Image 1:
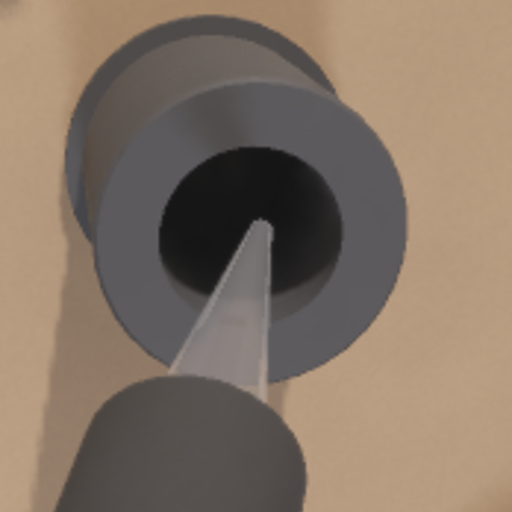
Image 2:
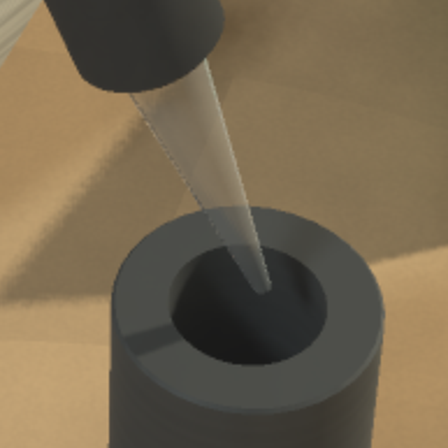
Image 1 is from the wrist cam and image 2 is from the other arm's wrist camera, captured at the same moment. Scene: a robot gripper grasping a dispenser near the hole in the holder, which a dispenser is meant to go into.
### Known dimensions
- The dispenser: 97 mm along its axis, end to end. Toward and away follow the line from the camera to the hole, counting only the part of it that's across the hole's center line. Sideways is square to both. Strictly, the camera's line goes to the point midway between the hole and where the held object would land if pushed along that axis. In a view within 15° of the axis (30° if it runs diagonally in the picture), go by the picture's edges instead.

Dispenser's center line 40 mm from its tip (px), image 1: (182, 507)
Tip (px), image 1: (261, 229)

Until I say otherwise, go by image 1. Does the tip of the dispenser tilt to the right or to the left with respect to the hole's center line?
Right

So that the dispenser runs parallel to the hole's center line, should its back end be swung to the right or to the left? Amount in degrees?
Right, 19.9°
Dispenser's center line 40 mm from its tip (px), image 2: (135, 6)
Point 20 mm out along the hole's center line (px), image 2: (255, 170)
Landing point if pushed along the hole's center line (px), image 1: (257, 223)

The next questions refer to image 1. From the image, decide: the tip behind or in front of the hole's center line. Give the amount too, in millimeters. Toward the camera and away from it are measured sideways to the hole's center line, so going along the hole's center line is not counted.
In front, 0.9 mm

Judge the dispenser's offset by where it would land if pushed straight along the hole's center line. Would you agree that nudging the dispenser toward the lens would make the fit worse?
Yes

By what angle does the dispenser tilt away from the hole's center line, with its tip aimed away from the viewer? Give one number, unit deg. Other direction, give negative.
-4.3
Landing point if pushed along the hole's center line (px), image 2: (261, 301)
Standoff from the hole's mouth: 2.3 mm
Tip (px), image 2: (262, 286)
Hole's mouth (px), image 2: (247, 303)
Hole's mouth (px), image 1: (250, 238)
